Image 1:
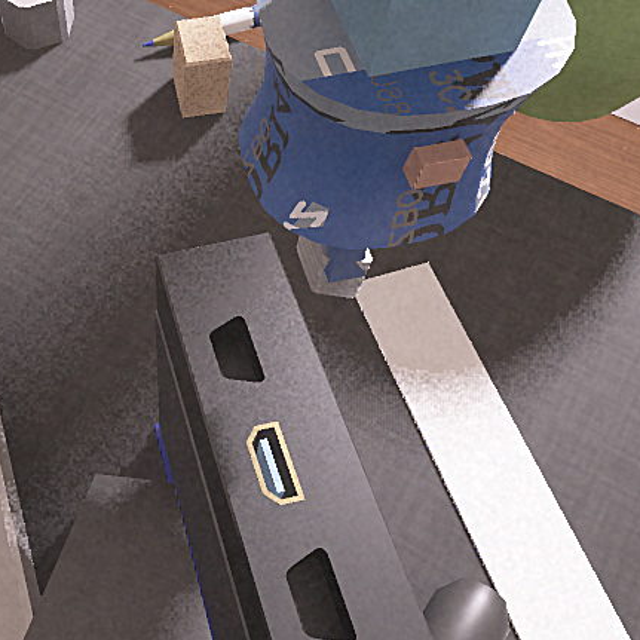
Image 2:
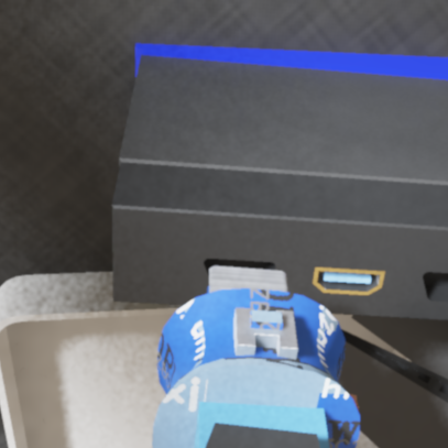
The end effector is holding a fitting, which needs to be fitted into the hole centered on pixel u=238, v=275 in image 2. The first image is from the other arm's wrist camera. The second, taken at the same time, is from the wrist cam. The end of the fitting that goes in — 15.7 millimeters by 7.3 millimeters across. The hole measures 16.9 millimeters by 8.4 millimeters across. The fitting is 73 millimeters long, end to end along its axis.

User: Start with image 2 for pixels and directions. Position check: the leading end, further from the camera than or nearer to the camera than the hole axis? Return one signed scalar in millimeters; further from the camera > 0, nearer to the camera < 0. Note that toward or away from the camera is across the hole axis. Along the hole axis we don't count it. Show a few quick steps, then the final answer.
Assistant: Image 2: leading end at (246, 281), hole at (238, 275)
Image 1: leading end at (323, 266), hole at (234, 351)
Let g be the gap along the axis, d the offset away from image 2's camera, and s the offset to the right in image 2
s ≈ 1.6 mm
In image 2 it looks 1.4 mm out along the axis: 0.57 g + 0.82 d - 0.01 s = 1.4
In image 1 it looks 16.7 mm out along the axis: 0.56 g - 0.4 d - 0.73 s = 16.7
Solving: g = 22.1 mm, d = -13.7 mm
So: -13.7
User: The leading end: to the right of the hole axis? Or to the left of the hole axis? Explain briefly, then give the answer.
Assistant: Leading end at (246, 281), hole at (238, 275)
Gap along the axis ≈ 22.2 mm
Pushed straight in, it lands at (244, 224)
Its miss has a component of 6.9 px to the right
Scale that way ≈ 4.34 px/mm
Offset = 6.9 / 4.34 = 1.6 mm
So: Right
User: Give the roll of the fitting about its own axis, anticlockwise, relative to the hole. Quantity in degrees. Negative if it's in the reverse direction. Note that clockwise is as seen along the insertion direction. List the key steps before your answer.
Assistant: Across its leading end, its midline runs from (211, 279) to (281, 284)
Matched to the hole, that would run from (211, 280) to (281, 283)
So it's rolled about 2° clockwise
So: -2
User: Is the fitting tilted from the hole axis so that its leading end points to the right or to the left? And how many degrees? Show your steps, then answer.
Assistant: Leading end at (246, 281)
30 mm back along its center line: (252, 380)
If it were straight, that would be at (248, 379)
The difference has a component of 3.7 px to the right
At about 5.57 px/mm, that's 3.7 / 5.57 = 0.7 mm
Its back end leans asin(0.7 / 30) = 1° that way, so its leading end points to the left
So: Left, 1 deg
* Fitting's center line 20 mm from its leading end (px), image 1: (352, 177)
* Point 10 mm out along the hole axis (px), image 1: (239, 322)
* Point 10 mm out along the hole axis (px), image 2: (239, 300)
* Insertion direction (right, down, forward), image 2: [-0.04, -0.61, 0.79]
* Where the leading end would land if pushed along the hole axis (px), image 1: (300, 338)
